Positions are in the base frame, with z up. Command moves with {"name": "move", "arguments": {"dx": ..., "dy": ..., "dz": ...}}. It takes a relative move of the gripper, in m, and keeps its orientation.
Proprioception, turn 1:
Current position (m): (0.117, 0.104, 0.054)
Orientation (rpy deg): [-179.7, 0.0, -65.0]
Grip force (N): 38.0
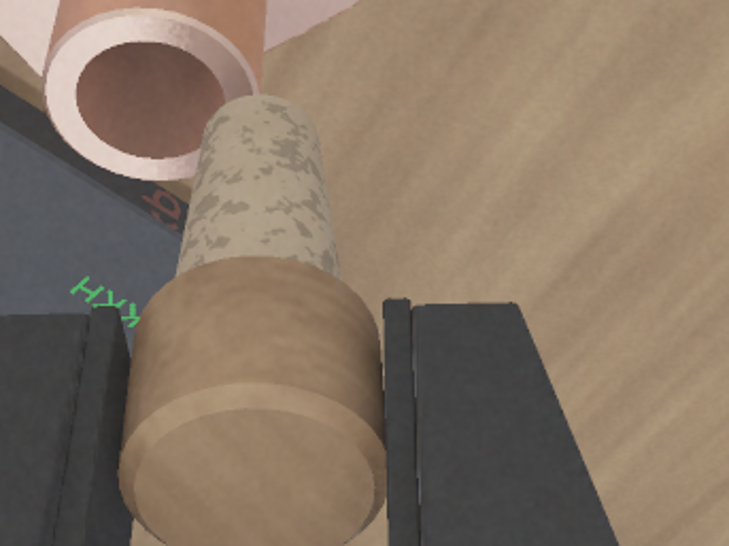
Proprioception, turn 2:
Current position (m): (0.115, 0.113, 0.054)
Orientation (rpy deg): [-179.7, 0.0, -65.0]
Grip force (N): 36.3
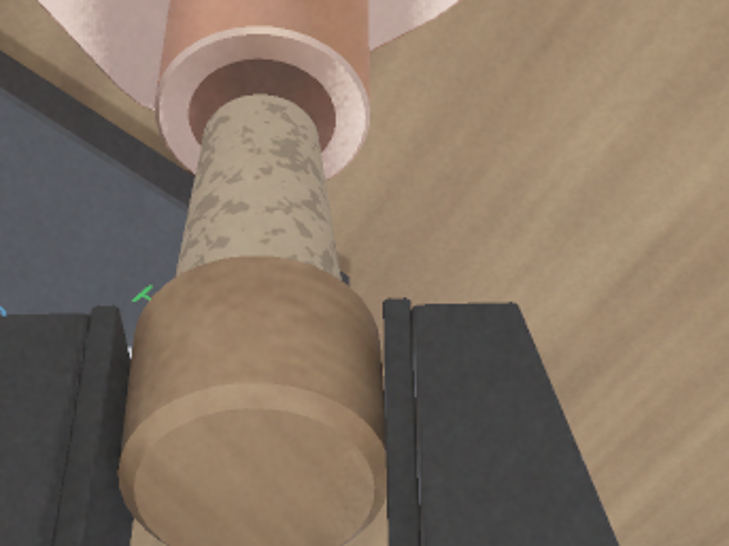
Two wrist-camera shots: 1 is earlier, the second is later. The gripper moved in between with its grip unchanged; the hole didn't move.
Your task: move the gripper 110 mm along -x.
{"name": "move", "arguments": {"dx": -0.110, "dy": 0.000, "dz": 0.000}}
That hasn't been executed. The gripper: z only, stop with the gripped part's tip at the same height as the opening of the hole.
{"name": "move", "arguments": {"dx": 0.000, "dy": 0.000, "dz": -0.003}}
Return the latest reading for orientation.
[-179.7, 0.0, -65.0]
